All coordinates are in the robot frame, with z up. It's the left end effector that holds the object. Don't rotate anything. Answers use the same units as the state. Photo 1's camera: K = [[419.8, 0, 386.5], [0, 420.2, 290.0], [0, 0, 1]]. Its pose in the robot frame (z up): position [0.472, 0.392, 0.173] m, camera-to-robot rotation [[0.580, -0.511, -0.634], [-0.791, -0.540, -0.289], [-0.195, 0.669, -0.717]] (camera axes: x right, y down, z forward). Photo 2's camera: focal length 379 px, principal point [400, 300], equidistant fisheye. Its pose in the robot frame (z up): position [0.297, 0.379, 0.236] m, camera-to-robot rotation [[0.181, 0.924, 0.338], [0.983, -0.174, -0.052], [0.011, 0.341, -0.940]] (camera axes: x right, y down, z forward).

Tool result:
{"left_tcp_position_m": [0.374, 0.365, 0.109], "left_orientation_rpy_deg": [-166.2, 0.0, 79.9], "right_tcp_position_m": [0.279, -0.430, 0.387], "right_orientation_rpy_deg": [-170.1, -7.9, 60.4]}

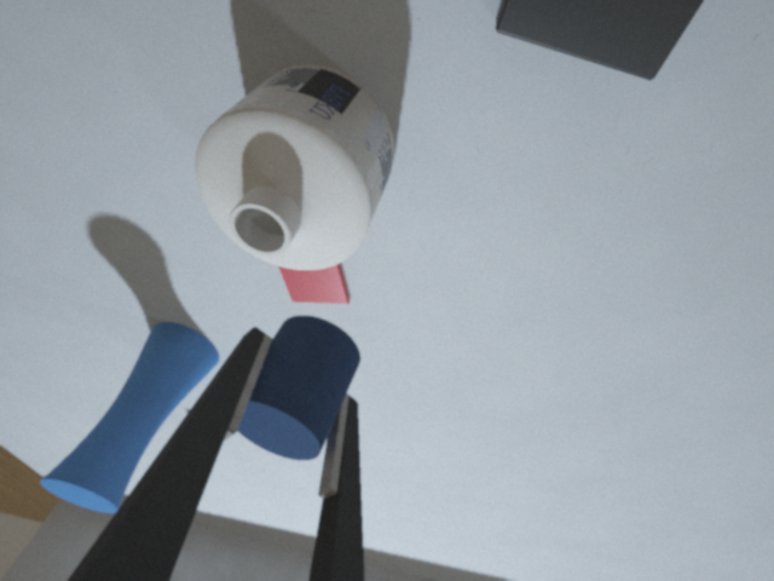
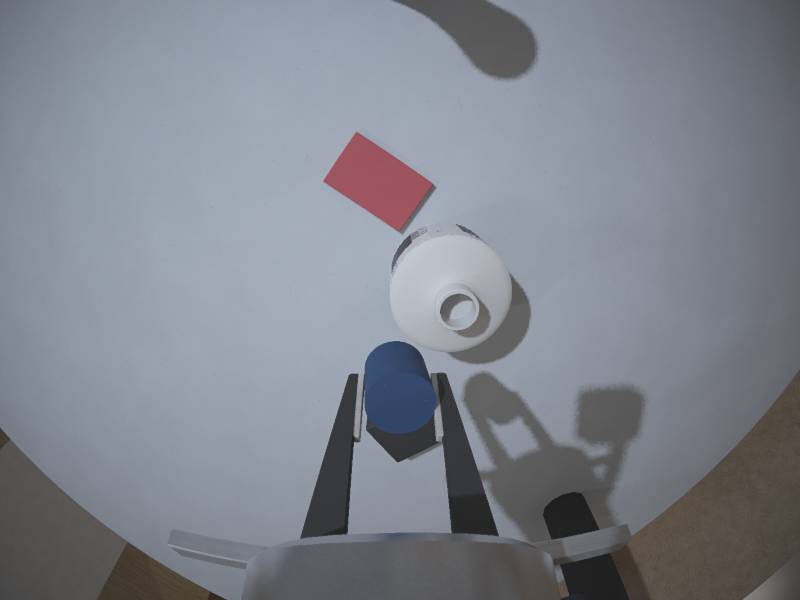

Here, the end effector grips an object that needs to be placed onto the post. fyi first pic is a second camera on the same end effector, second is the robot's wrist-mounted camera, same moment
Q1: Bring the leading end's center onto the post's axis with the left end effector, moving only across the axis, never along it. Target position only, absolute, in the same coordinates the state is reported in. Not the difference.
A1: [0.367, 0.397, 0.109]
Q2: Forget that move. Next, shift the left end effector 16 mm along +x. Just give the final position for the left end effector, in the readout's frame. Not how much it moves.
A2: [0.390, 0.365, 0.109]
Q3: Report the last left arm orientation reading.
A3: [-166.2, 0.0, 79.9]
